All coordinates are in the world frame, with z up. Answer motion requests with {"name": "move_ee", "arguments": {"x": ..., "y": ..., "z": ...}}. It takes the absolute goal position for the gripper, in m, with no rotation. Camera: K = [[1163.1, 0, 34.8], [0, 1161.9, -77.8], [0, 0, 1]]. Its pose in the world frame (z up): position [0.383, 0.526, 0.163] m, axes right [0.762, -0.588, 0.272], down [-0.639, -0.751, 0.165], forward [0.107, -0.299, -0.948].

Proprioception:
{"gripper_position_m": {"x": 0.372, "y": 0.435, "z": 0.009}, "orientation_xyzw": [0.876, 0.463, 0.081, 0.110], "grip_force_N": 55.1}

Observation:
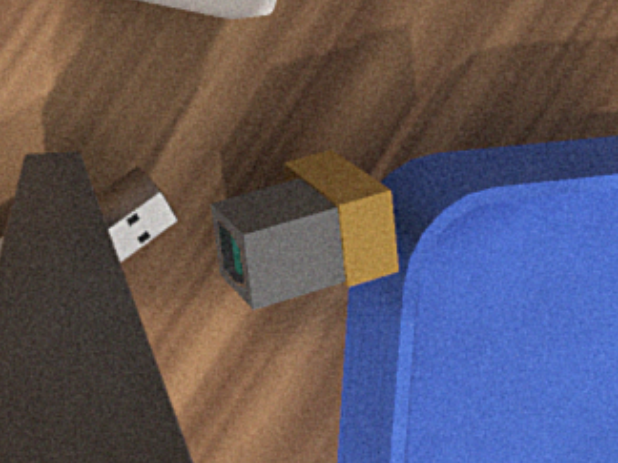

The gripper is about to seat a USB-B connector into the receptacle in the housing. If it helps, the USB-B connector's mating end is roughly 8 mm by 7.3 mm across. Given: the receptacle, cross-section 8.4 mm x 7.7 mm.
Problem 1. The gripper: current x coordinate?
0.372
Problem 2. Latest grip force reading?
55.1 N
